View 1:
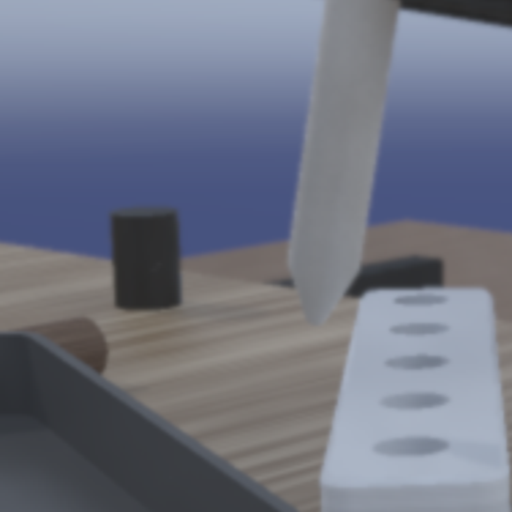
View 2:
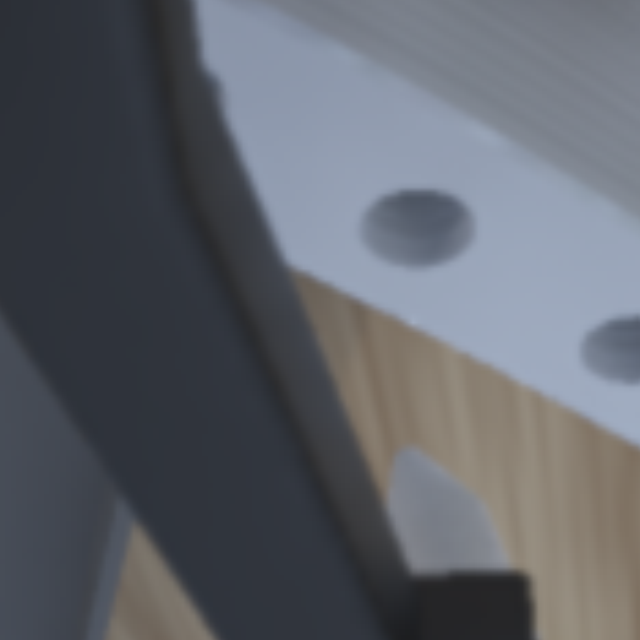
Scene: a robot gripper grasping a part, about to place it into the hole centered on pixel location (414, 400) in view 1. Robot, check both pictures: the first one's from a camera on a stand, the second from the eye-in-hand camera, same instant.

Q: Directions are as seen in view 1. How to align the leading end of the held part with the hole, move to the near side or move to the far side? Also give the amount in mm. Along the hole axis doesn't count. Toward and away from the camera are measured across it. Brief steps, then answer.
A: View 1: tip at (314, 321), hole at (414, 400)
View 2: tip at (407, 455), hole at (417, 229)
Let g be the gap along the axis, d the offset away from view 1's camera, and s the offset to the right in view 1
s ≈ -13.0 mm
In view 1 it looks 11.1 mm out along the axis: 0.97 g + 0.23 d + 0.01 s = 11.1
In view 2 it looks -1.4 mm across the axis (right is positive): -0.79 d + 0.61 s = -1.4
Solving: g = 13.5 mm, d = -8.3 mm
Answer: 8.3 mm to the far side
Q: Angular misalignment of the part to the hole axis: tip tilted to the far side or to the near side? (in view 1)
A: Far side
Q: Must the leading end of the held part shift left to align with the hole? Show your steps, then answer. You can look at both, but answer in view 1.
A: Tip at (314, 321), hole at (414, 400)
Gap along the axis ≈ 13.4 mm
Pushed straight in, it lands at (318, 419)
Its miss has a component of 96.3 px left
Scale that way ≈ 7.42 px/mm
Offset = 96.3 / 7.42 = 13.0 mm
Answer: No
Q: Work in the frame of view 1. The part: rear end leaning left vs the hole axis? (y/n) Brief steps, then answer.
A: Tip at (314, 321)
30 mm back along its center line: (346, 110)
If it were straight, that would be at (306, 97)
The difference has a component of 40.3 px right
At about 7.88 px/mm, that's 40.3 / 7.88 = 5.1 mm
Its rear end leans asin(5.1 / 30) = 10° that way, so its tip points left
Answer: No
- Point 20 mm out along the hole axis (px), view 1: (410, 260)
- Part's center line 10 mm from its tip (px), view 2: (441, 541)
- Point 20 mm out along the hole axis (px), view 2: (421, 401)
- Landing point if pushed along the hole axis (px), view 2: (405, 344)
